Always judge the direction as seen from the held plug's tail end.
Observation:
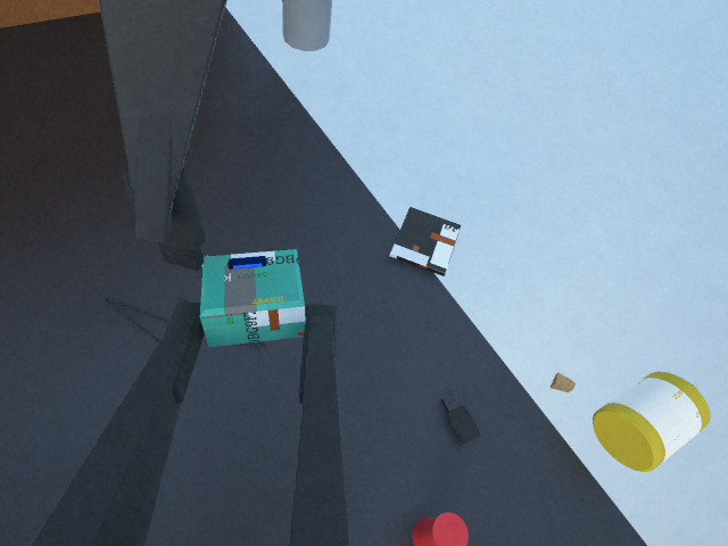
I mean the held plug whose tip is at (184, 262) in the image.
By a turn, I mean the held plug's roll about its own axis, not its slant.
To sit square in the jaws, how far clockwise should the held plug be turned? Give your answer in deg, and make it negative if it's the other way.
-26
